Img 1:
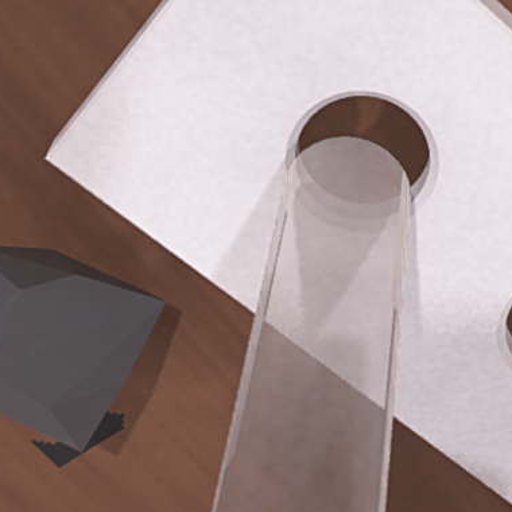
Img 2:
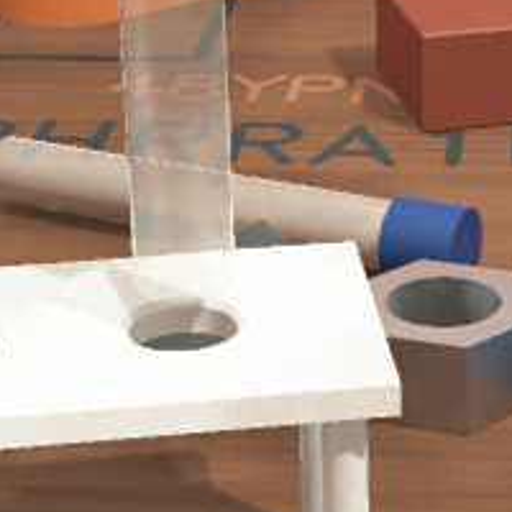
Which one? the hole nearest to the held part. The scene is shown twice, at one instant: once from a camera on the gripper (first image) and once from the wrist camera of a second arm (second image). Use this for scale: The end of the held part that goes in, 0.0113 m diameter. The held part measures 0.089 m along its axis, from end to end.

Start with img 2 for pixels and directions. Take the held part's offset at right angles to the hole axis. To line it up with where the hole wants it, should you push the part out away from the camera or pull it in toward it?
Pull in
